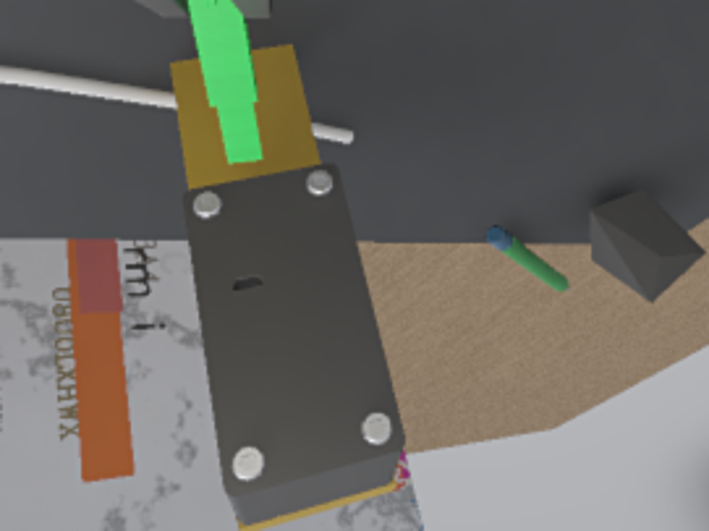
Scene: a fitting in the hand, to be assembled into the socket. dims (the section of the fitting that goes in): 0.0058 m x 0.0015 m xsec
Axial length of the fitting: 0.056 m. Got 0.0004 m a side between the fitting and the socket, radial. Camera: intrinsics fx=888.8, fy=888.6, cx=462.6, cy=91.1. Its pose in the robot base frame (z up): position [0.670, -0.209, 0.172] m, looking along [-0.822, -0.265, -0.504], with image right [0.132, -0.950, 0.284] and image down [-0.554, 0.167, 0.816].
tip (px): (245, 158)
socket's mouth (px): (247, 282)
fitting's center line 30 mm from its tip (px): (217, 10)
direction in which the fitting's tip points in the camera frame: [0.00, 0.81, 0.59]
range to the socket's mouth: 21.2 cm
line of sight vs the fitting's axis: 51°
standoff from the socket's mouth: 57.7 mm
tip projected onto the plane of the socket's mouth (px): (263, 283)
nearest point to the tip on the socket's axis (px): (225, 157)

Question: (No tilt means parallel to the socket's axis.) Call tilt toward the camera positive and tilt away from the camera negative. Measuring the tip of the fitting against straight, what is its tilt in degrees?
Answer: +21°

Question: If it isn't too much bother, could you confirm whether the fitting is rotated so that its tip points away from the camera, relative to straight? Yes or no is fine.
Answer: No

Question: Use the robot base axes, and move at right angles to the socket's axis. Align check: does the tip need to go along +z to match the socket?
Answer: no

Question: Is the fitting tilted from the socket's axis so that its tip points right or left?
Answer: right

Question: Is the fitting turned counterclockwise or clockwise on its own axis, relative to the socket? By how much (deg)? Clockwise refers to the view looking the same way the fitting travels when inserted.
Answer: clockwise, 8°

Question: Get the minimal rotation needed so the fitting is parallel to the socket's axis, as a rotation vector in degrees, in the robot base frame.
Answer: [0, -21, -1]

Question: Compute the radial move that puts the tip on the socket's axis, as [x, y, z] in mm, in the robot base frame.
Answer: [0.0, 3.3, -1.0]

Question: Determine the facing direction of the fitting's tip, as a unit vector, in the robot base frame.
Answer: [-0.93, -0.02, 0.36]

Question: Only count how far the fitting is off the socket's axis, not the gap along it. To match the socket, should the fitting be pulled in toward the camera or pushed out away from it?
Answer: Pushed out

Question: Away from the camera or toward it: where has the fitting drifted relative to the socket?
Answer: Toward it
